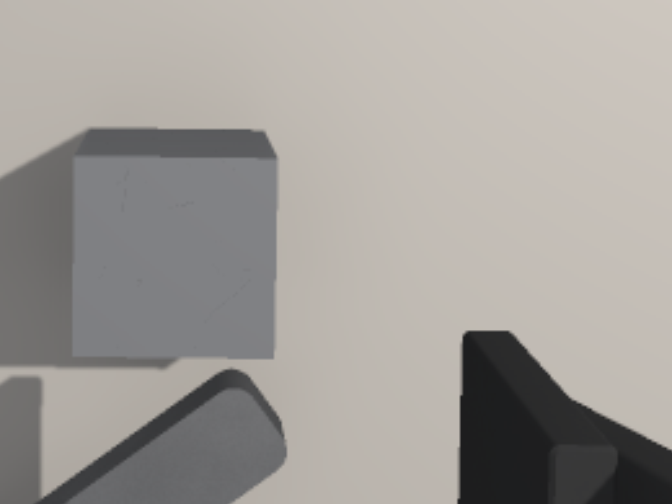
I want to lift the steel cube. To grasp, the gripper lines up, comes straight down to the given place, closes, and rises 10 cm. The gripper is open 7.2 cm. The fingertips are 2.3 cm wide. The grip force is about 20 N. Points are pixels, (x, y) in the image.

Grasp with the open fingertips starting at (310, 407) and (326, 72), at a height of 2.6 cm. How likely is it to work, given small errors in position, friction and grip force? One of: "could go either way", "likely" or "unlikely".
could go either way
